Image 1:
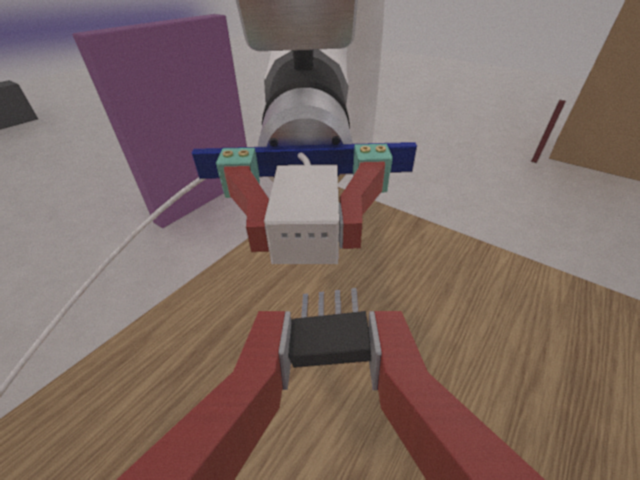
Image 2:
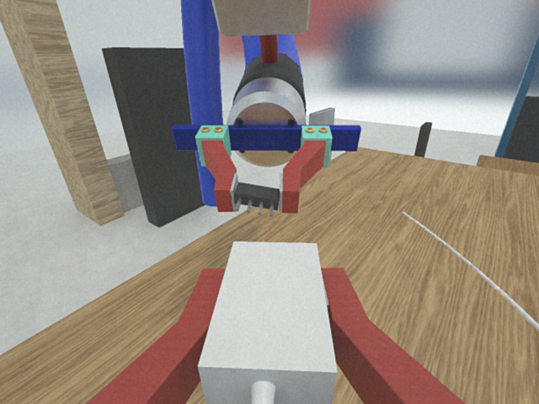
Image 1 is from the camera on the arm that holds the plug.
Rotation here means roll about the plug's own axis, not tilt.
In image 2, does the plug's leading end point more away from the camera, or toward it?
Toward
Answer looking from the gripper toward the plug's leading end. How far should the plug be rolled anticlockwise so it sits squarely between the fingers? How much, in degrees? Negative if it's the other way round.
-10
